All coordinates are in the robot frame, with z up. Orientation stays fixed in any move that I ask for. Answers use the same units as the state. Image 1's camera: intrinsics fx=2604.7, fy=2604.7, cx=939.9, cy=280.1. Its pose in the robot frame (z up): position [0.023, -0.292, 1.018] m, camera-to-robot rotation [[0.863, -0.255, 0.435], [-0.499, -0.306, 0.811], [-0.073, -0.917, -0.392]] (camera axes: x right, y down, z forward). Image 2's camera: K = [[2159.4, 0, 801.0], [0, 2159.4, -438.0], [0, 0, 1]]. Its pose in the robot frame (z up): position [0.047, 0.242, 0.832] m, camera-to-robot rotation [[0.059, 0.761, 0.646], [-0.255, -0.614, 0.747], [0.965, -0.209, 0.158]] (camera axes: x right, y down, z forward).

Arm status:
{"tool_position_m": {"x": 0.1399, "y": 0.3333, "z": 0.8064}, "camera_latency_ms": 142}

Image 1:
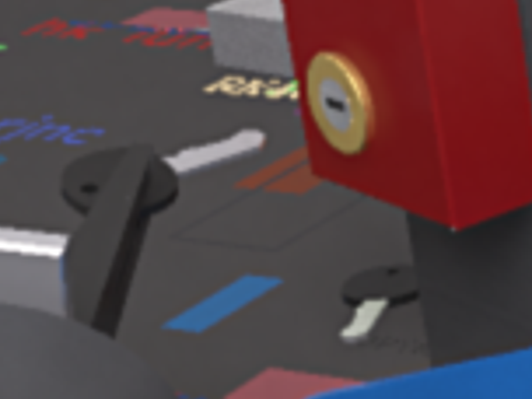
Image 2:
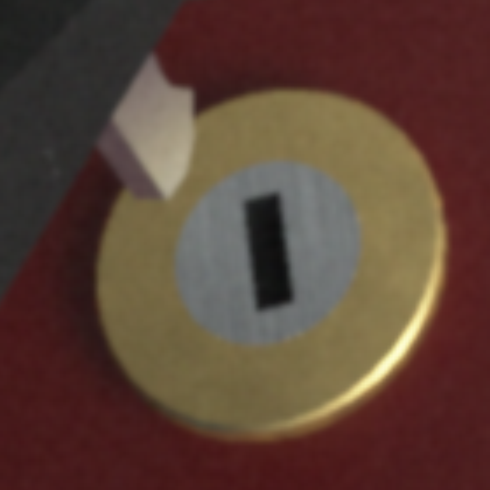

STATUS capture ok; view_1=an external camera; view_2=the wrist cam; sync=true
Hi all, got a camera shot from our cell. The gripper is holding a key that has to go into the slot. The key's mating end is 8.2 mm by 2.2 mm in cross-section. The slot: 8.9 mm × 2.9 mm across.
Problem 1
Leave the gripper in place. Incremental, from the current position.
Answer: {"x": 0.0000, "y": 0.0000, "z": 0.0000}
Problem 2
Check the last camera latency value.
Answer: 142 ms
